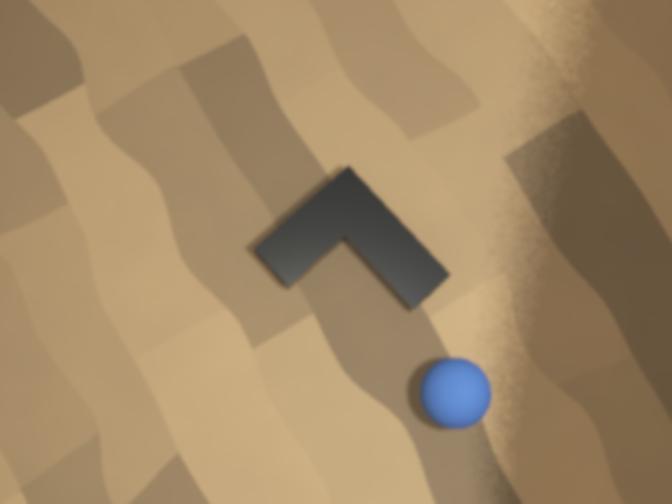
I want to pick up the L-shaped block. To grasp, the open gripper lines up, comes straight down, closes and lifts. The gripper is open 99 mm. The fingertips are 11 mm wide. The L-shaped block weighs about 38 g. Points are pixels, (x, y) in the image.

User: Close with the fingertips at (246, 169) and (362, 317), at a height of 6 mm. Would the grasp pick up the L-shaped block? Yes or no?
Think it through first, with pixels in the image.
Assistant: Way in: clear.
The fingers overlap it by 7 mm from their tips.
Width at the pads: 27 mm
Once gripped, the pads press on it about 5° from head-on.
Weight: about 38 g
Center of mass: (352, 240), 26 mm horizontally from the middle of where it's gripped
The pads can hold that.
Answer: Yes
